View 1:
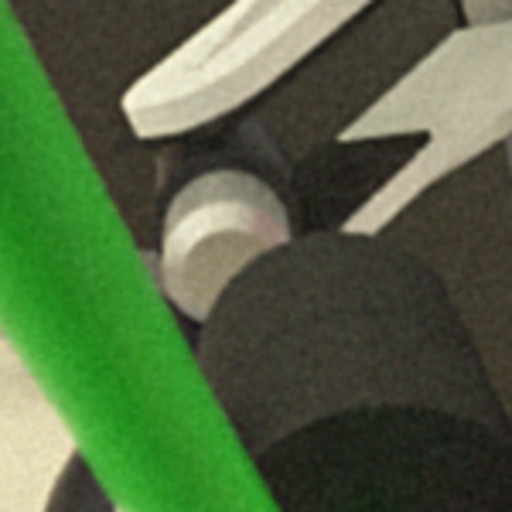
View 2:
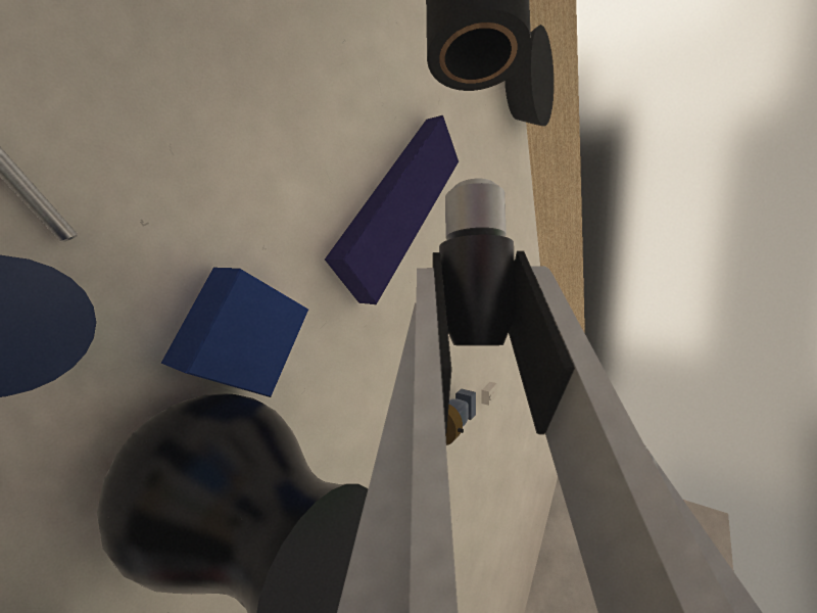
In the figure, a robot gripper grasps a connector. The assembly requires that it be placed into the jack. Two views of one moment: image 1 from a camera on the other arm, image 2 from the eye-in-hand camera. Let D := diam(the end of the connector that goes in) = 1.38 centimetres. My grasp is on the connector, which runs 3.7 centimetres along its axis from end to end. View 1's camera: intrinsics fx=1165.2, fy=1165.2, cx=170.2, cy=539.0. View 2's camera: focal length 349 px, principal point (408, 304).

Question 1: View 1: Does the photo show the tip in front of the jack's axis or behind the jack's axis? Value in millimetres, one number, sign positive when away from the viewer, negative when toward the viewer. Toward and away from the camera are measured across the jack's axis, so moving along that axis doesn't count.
2
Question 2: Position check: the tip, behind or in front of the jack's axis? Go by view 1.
Behind
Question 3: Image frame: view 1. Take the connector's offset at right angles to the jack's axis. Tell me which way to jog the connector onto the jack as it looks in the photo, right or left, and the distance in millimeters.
Right, 8 millimeters
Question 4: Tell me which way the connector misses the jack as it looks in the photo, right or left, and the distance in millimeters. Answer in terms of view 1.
Left, 8 millimeters
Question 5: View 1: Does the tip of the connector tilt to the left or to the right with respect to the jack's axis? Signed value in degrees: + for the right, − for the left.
-1.2
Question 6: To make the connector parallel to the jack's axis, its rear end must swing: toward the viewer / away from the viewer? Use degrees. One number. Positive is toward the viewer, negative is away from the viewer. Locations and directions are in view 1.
0.0
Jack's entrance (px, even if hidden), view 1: (328, 357)
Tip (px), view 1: (227, 273)
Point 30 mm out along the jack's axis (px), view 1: (297, 228)
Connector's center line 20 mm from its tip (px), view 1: (224, 206)
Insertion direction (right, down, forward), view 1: [0.00, 0.58, -0.81]
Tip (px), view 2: (474, 187)
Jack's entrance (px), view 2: (477, 56)
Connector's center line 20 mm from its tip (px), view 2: (476, 270)
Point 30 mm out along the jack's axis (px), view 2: (481, 188)
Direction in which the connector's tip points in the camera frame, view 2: [0.00, -1.00, 0.10]
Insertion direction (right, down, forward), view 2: [-0.01, -1.00, 0.08]
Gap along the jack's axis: 26 mm
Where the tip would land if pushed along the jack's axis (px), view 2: (471, 82)
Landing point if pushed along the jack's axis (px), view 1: (240, 394)
